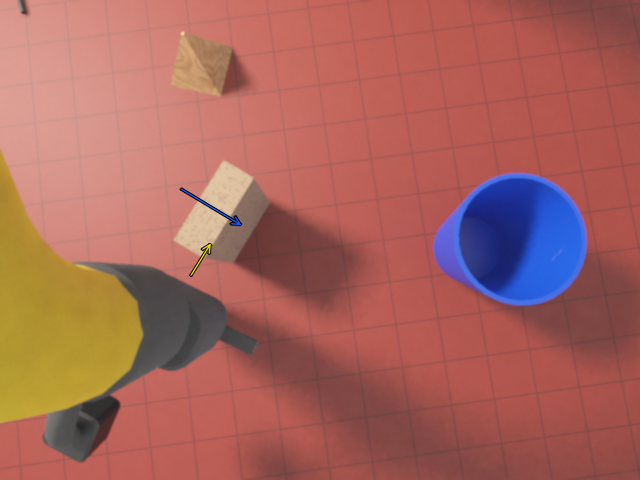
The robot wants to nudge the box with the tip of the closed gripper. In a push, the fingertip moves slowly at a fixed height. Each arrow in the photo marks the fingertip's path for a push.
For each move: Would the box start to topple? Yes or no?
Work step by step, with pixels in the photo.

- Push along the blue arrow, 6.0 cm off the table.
Center of mass: (229, 218)
Path: (181, 189) to (240, 224)
The push is 6.0 cm up, and the edge of the base is 1.2 cm past the center of mass.
Tipping takes table friction over about 0.2, and most tables have more.
Answer: Yes
